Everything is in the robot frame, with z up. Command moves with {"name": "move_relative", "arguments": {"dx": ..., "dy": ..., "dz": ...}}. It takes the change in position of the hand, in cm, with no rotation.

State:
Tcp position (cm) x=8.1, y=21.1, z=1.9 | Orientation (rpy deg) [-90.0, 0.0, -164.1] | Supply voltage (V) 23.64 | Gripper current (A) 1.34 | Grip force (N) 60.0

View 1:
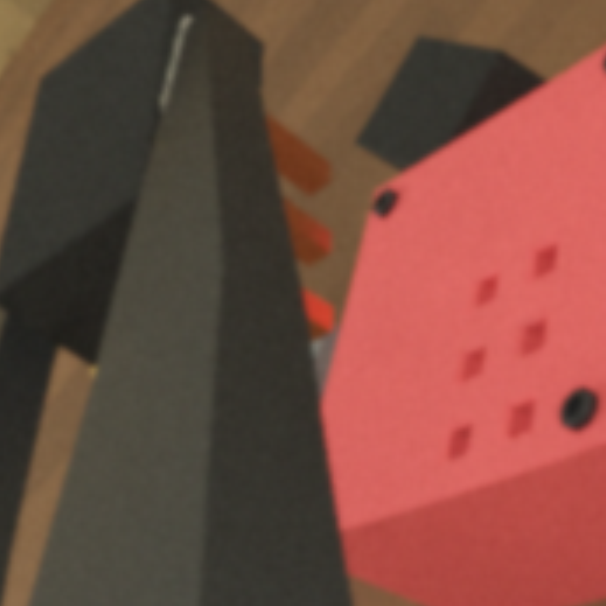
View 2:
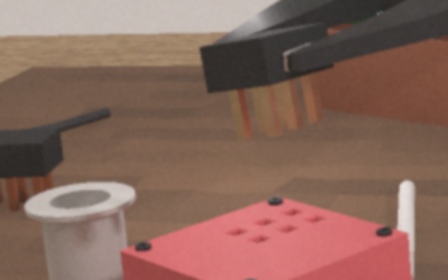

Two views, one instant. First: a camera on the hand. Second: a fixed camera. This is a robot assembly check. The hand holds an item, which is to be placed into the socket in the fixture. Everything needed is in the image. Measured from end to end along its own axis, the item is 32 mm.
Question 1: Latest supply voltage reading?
23.64 V

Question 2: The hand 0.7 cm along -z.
{"name": "move_relative", "arguments": {"dx": 0.0, "dy": 0.0, "dz": -0.7}}
